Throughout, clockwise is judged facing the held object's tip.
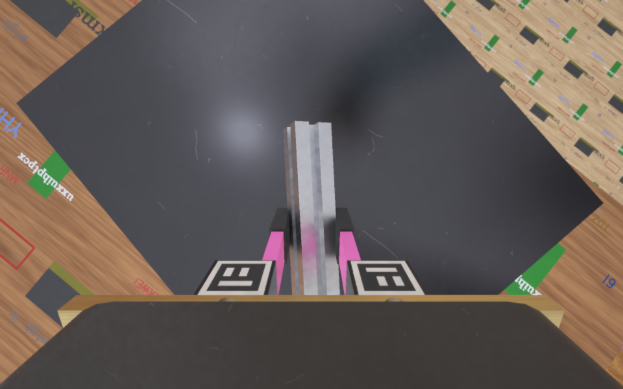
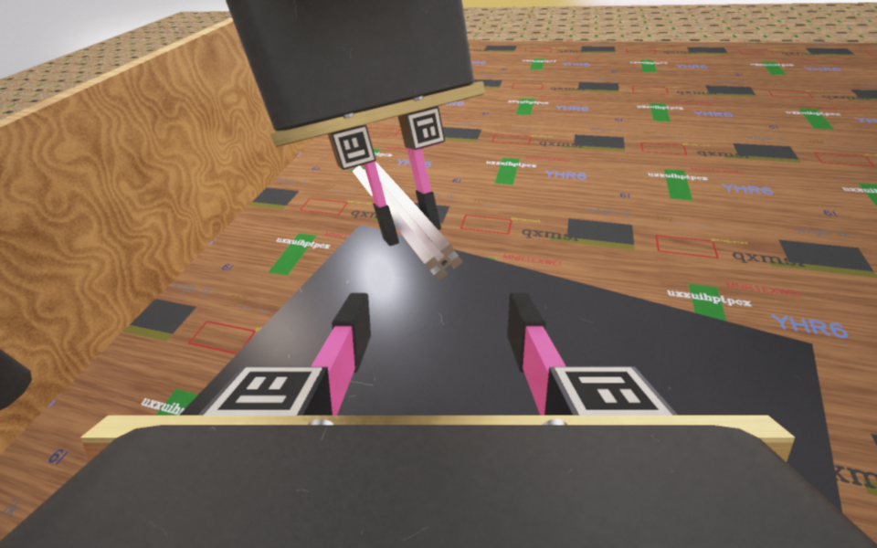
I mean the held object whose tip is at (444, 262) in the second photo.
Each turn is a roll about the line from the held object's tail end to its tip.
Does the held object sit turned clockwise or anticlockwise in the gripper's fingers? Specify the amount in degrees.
anticlockwise, 23°
